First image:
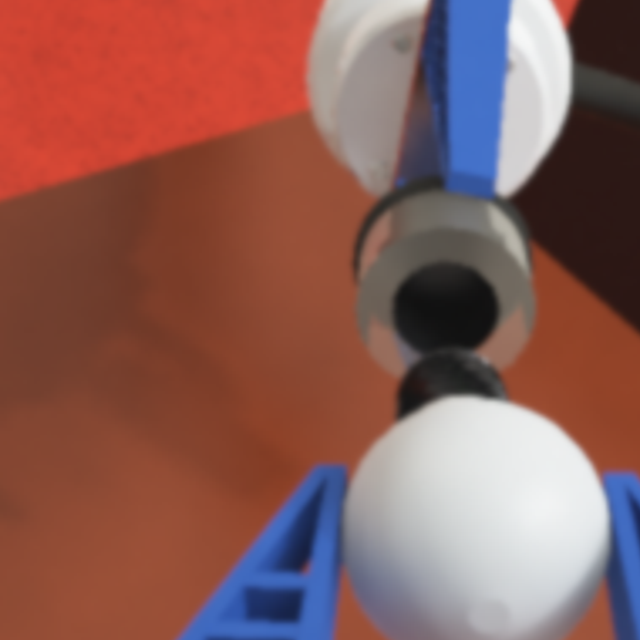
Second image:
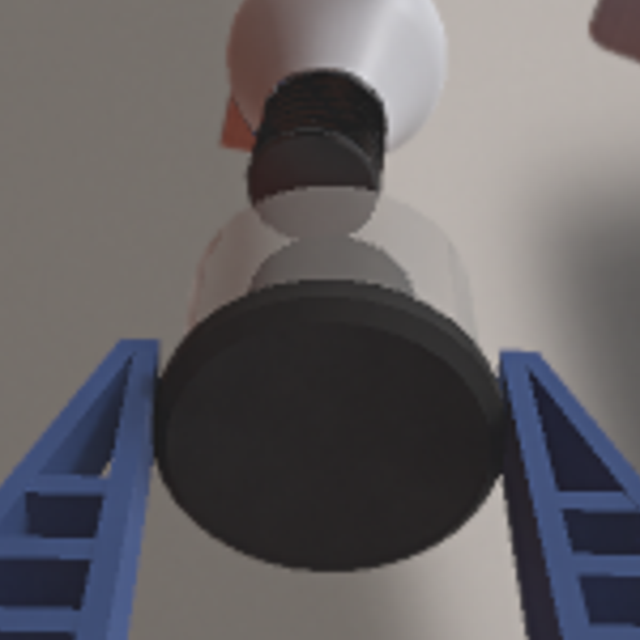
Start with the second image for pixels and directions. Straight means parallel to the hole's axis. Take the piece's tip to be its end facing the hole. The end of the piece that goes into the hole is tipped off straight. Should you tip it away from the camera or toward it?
toward

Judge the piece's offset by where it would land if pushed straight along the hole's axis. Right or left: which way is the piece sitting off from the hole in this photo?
left

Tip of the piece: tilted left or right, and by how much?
Left by 4°

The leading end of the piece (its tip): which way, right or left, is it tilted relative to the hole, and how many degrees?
Left, 4°

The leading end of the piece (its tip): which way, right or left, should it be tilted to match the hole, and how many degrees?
Right, 4°
